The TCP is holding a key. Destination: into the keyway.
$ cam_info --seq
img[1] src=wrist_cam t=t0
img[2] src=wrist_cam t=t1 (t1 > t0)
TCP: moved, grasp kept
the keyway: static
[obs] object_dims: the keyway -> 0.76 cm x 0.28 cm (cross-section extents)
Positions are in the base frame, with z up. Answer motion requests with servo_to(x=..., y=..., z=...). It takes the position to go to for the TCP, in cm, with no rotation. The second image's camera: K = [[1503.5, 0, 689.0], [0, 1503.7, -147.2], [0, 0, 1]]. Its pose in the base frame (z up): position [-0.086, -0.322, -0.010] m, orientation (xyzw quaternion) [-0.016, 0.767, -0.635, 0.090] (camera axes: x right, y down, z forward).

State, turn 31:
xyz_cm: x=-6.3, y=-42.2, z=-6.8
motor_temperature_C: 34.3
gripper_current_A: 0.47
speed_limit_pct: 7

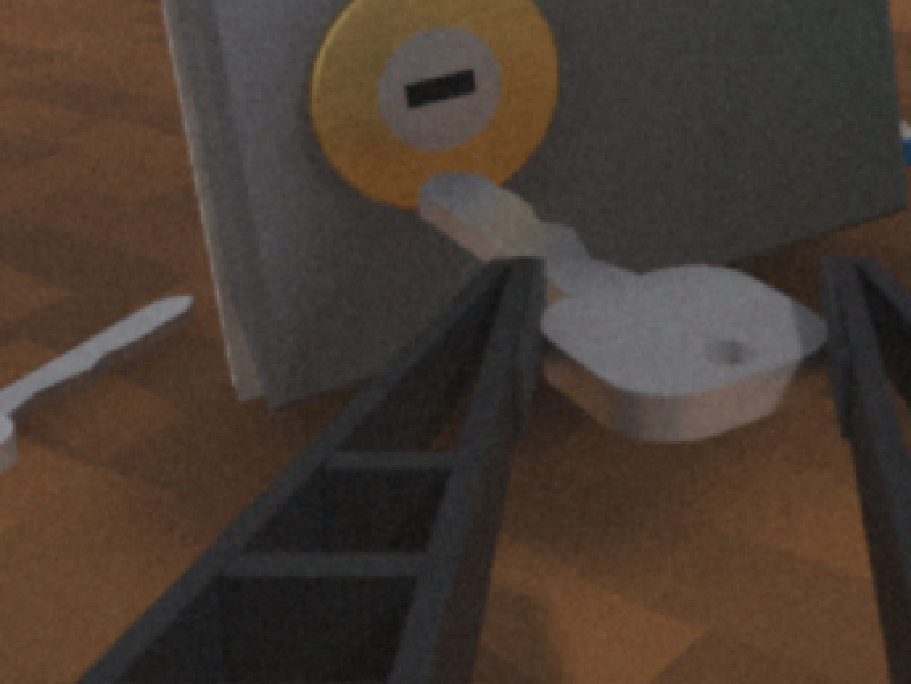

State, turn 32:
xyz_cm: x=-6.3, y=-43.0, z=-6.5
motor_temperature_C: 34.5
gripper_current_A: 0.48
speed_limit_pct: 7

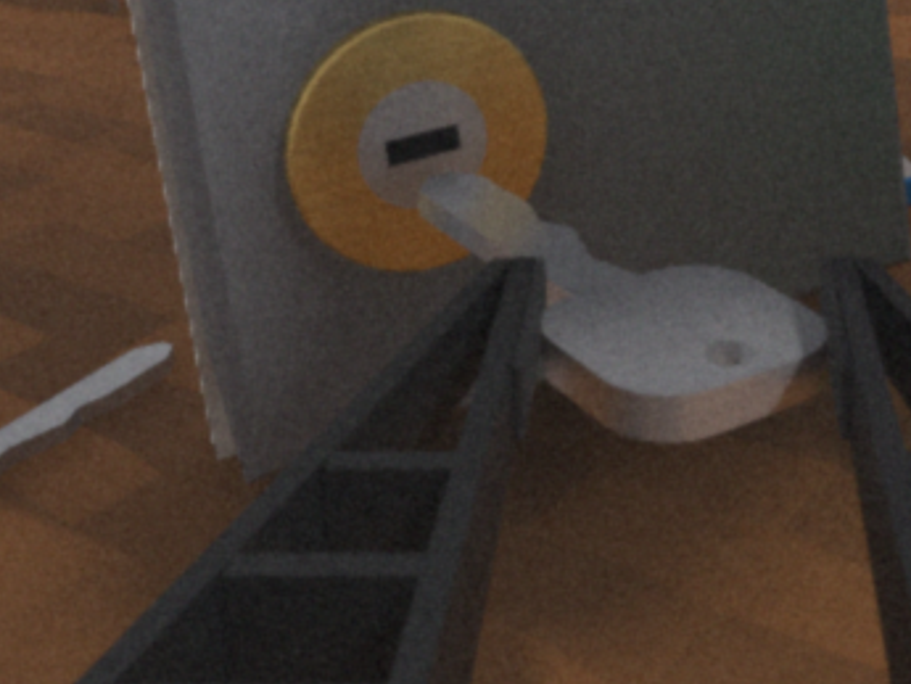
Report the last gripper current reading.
0.48 A

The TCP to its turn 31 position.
servo_to(x=-6.3, y=-42.2, z=-6.8)

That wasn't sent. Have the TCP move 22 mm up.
servo_to(x=-6.3, y=-43.0, z=-4.3)
